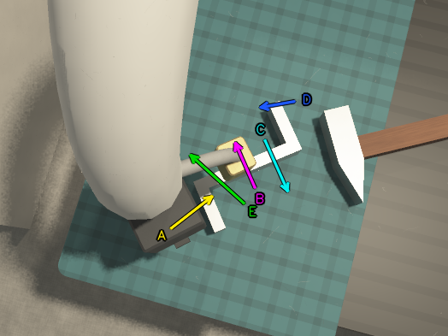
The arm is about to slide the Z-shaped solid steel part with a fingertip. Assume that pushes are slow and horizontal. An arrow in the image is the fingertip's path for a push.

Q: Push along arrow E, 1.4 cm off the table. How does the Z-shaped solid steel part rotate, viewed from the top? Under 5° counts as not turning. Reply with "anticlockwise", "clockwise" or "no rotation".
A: clockwise
